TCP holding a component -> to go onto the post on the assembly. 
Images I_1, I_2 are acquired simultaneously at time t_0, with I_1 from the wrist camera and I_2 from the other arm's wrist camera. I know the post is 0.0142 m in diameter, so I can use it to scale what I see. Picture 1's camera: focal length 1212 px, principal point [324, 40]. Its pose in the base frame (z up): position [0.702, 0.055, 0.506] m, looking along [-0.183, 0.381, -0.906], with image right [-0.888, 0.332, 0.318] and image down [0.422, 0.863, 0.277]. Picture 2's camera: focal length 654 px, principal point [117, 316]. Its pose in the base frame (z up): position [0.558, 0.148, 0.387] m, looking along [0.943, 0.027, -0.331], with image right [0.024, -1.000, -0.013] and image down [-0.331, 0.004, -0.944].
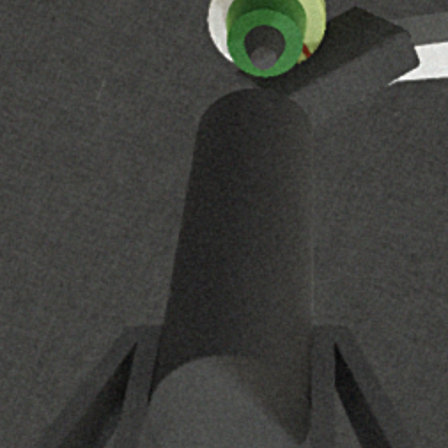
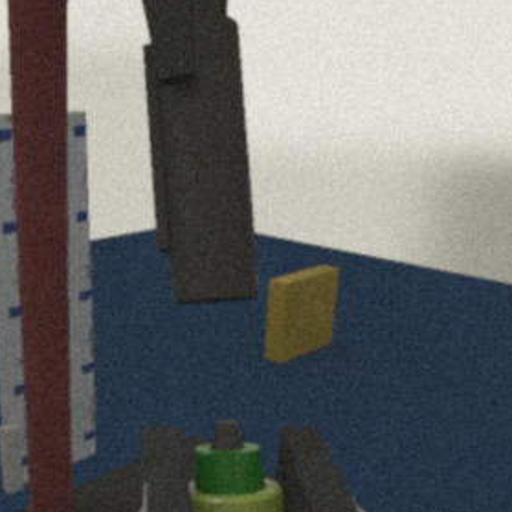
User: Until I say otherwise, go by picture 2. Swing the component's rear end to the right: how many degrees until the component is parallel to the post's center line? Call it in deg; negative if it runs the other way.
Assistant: 0.0

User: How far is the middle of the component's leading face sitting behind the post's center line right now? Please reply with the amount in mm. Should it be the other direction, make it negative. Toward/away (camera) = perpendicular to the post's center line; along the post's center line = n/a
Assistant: 0
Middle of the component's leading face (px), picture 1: [256, 138]
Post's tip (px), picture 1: [263, 58]
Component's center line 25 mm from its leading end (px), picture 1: [246, 242]
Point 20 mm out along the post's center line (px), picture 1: [257, 122]
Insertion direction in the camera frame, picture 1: [0.00, -0.47, 0.88]
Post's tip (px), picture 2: [225, 422]
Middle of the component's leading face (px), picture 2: [216, 301]
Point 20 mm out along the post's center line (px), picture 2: [217, 323]
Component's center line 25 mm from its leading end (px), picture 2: [207, 179]
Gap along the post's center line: 24 mm
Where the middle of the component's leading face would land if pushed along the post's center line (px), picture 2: [225, 422]
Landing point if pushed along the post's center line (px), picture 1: [263, 58]
